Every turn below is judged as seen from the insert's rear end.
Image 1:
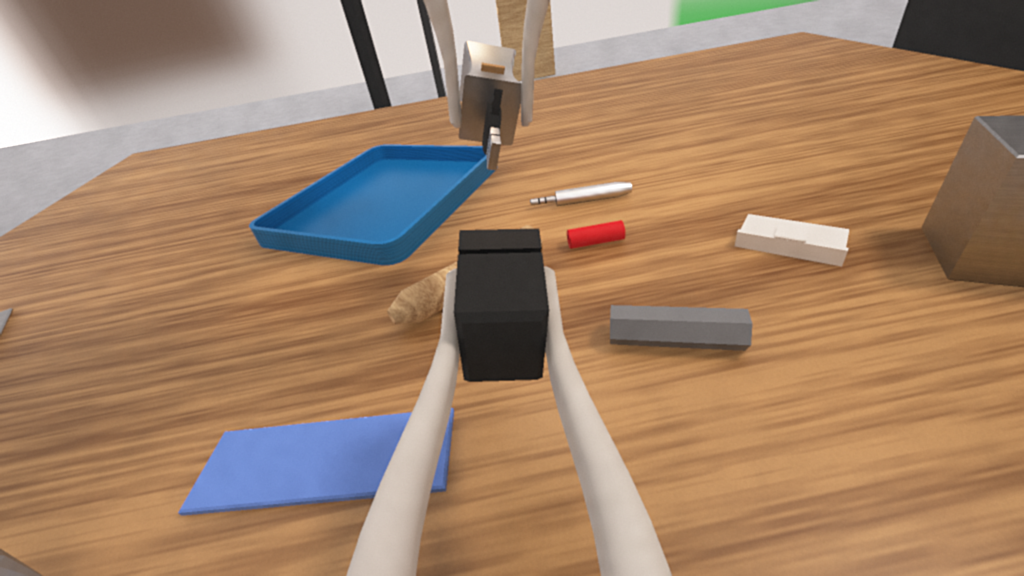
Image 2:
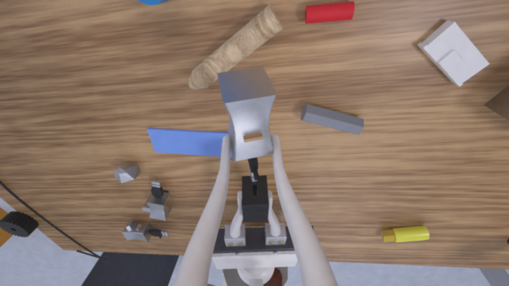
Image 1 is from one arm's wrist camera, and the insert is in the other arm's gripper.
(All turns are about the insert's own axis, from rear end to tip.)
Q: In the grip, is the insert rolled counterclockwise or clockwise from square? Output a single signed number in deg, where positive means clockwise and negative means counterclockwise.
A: -10
